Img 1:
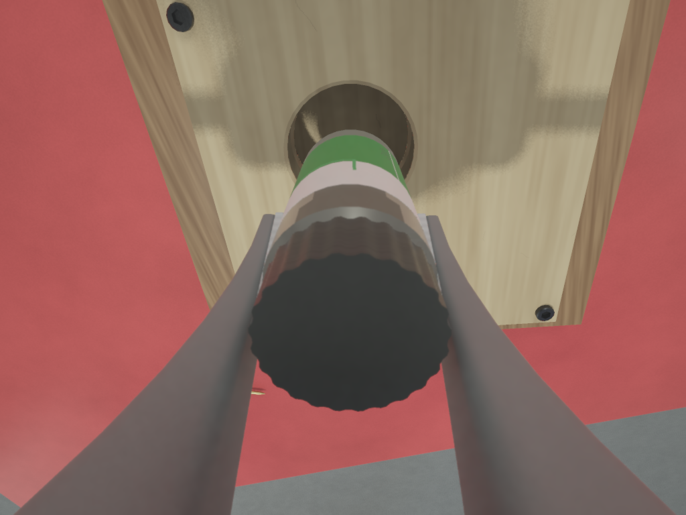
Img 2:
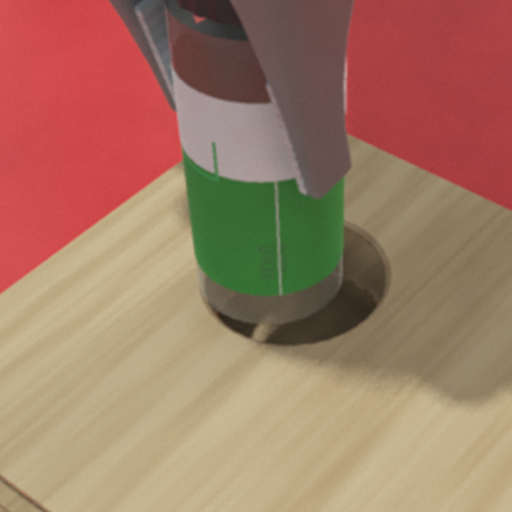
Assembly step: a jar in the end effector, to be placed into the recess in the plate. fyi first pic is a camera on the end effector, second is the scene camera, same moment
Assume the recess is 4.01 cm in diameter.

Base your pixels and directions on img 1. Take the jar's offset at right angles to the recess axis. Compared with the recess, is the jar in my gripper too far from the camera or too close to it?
It's too far from the camera.
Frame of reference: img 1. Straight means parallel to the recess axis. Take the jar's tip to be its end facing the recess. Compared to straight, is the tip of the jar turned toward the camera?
No
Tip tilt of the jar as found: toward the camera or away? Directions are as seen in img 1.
As found, the tip is tilted 2.8° away from the camera.
